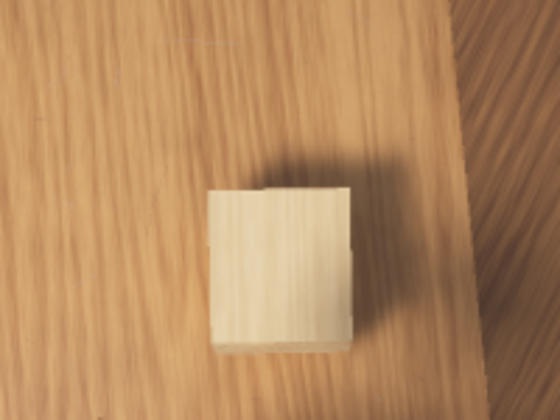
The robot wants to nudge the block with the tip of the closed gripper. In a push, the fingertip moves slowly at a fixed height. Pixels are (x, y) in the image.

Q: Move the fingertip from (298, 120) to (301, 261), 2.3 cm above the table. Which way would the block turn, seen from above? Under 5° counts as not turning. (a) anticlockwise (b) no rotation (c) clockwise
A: c
